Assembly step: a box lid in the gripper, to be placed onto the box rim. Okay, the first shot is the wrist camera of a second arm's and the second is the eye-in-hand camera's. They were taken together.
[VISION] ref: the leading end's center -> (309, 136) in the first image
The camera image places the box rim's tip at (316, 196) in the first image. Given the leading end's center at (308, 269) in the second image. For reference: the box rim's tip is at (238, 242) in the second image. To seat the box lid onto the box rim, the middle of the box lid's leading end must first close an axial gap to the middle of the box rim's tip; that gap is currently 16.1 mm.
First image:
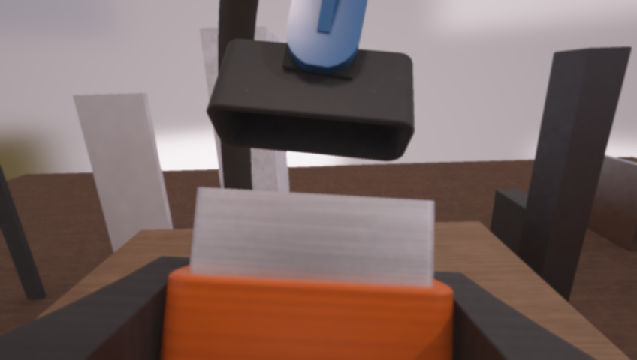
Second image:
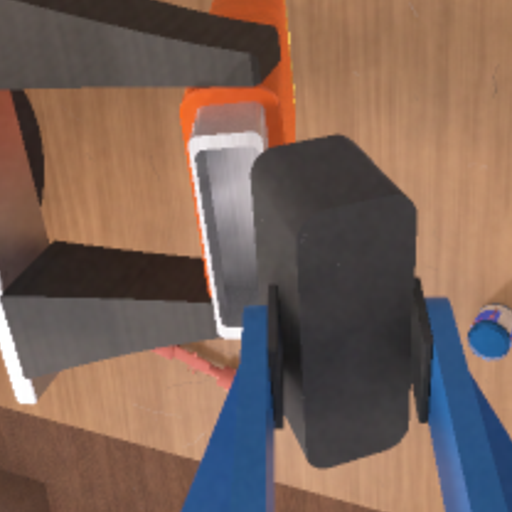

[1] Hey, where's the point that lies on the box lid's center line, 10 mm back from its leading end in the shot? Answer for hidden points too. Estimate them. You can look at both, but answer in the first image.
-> (313, 104)
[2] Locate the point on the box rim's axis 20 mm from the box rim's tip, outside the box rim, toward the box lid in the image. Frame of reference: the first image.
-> (321, 103)
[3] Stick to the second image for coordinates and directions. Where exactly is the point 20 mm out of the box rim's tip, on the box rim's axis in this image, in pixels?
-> (233, 300)
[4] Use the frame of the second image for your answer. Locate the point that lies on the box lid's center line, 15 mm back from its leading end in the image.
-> (341, 318)
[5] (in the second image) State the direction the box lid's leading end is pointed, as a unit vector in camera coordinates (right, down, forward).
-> [-0.34, -0.48, 0.81]
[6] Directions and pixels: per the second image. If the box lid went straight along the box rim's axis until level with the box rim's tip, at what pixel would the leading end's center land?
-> (306, 225)
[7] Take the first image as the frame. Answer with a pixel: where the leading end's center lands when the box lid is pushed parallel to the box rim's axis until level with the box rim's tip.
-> (305, 199)
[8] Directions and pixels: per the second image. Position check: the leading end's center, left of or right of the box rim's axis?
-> Right
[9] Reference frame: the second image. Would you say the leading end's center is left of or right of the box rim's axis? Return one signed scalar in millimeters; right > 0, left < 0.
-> 12.9
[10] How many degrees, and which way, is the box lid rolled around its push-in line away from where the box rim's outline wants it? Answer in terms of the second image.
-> 2° clockwise.
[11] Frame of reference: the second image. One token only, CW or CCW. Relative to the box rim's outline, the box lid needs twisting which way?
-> CCW
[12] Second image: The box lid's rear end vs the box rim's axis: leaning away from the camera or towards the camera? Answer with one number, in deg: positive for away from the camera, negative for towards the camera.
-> 1
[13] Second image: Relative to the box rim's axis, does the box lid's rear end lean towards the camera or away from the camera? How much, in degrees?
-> Away, 1 degree
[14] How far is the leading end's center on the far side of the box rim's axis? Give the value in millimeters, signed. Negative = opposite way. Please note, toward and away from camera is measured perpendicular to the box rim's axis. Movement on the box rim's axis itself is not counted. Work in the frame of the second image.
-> -4.2
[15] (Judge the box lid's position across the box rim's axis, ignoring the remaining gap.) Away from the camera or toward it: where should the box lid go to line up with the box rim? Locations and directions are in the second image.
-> Away from it
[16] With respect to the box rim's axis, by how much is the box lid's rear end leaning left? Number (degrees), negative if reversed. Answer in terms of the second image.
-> -19
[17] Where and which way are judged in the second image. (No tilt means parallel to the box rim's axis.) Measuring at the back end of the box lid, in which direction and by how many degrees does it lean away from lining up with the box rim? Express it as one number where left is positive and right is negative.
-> -19°
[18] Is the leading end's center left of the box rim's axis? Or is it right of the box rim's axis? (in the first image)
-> Left
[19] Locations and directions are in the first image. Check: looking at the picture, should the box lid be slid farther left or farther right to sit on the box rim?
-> Farther right
